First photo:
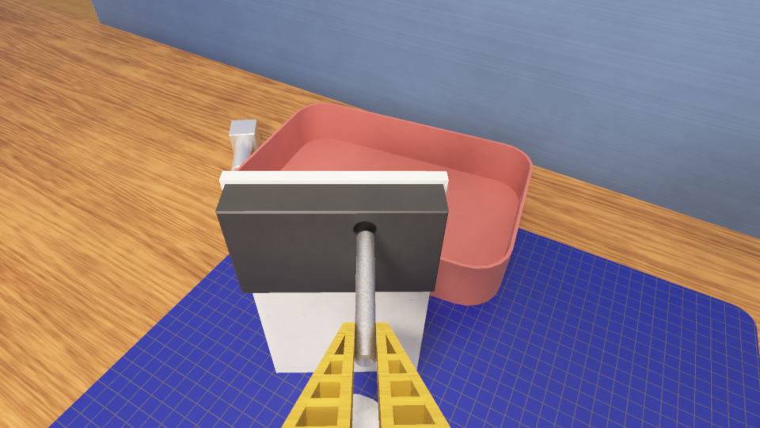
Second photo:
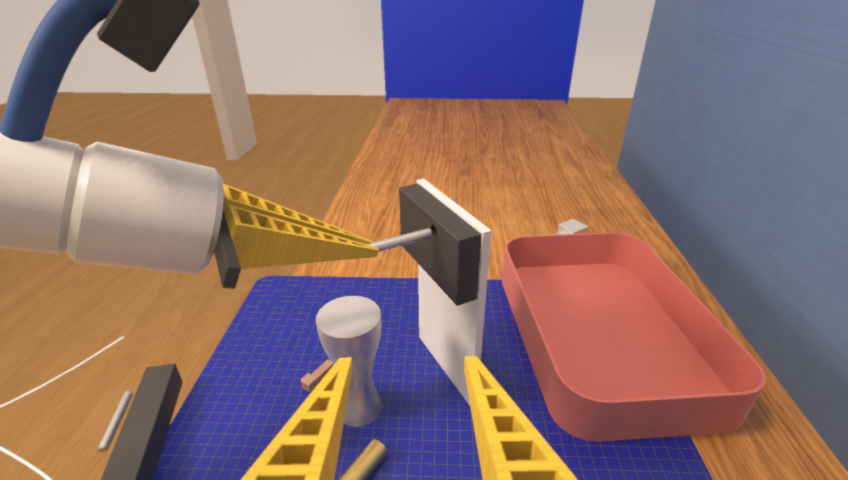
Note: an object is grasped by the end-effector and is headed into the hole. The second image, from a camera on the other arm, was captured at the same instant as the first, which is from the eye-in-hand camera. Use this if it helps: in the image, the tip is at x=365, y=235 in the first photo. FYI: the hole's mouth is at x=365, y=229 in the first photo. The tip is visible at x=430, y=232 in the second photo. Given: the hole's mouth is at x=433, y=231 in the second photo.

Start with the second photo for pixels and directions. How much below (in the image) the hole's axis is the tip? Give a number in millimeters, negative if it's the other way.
0.5
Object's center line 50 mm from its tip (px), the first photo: x=365, y=344
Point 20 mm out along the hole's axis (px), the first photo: x=365, y=267
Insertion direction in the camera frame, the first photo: [-0.03, -0.69, 0.72]
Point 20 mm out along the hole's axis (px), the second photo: x=408, y=237
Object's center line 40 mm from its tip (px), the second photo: x=378, y=246
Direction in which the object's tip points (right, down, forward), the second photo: [0.89, -0.25, 0.38]
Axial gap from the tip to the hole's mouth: 2.9 mm
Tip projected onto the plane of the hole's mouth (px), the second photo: x=433, y=231
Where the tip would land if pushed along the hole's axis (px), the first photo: x=365, y=230
